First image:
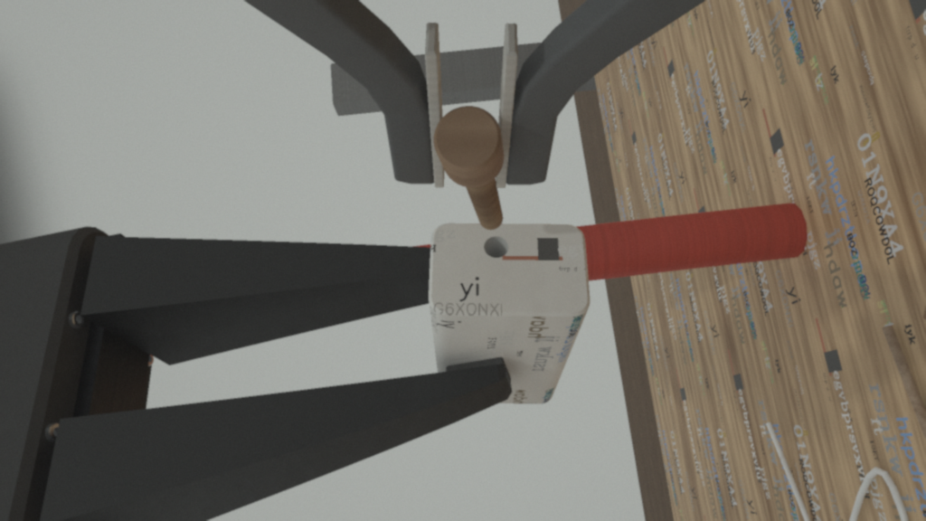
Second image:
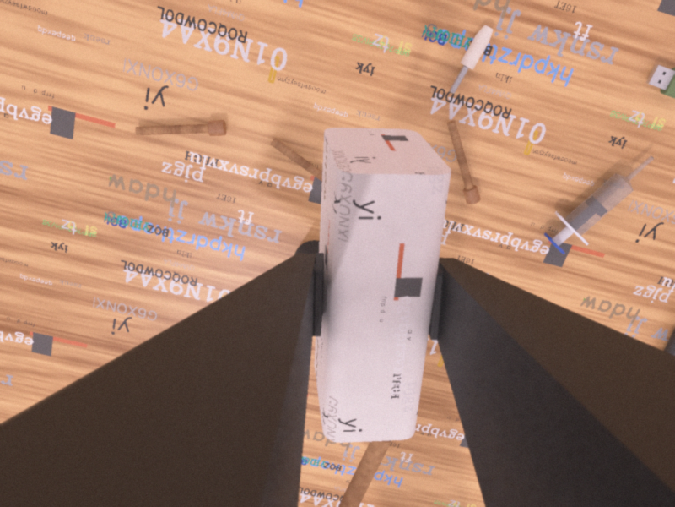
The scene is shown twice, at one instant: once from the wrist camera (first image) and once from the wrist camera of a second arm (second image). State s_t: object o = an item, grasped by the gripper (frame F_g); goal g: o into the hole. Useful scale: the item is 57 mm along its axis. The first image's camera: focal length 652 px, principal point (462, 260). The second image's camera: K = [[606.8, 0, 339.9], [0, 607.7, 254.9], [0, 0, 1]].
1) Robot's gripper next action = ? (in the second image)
Tilt the item's tail end 18° right and 11° away from the camera, pivoting on its leading end. Move the item 1.7 mm left and 1.3 mm away from the camera. Then slide it straight in.
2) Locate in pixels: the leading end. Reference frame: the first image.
(490, 218)
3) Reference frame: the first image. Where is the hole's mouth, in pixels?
(496, 247)
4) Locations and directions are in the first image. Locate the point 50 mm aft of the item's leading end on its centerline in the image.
(471, 152)
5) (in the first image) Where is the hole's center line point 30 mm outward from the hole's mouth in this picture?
(502, 174)
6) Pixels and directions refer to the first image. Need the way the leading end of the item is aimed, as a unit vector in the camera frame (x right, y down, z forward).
[0.10, 0.14, 0.98]
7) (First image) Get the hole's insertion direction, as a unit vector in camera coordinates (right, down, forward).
[0.00, 0.47, 0.88]
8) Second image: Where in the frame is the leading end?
(383, 436)
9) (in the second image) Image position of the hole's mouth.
(381, 402)
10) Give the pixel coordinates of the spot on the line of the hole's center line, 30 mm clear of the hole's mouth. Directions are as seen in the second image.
(373, 479)
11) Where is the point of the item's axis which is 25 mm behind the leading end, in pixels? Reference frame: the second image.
(350, 501)
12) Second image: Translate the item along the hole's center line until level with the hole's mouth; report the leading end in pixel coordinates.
(386, 406)
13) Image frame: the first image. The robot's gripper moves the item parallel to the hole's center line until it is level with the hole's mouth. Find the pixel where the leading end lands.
(489, 242)
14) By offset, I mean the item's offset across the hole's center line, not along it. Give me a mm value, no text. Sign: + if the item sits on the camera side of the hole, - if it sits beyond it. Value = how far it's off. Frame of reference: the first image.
-1.2
